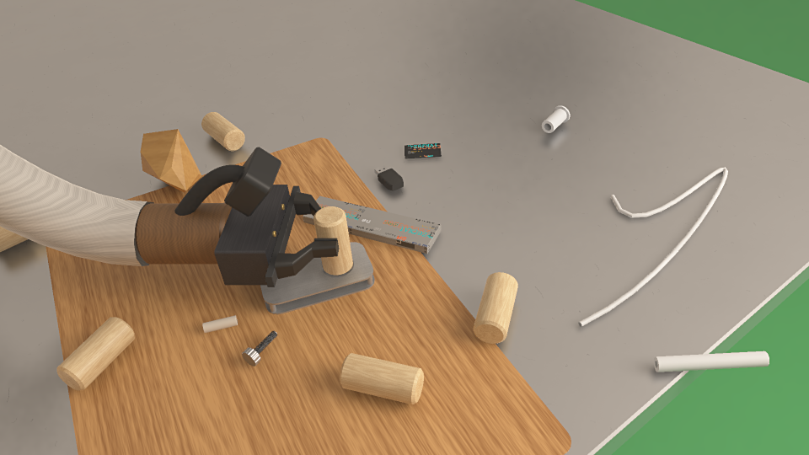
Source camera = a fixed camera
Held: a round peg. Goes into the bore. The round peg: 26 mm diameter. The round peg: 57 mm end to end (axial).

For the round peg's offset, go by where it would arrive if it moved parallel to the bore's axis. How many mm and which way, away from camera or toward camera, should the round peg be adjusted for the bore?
3.0 mm away from the camera.
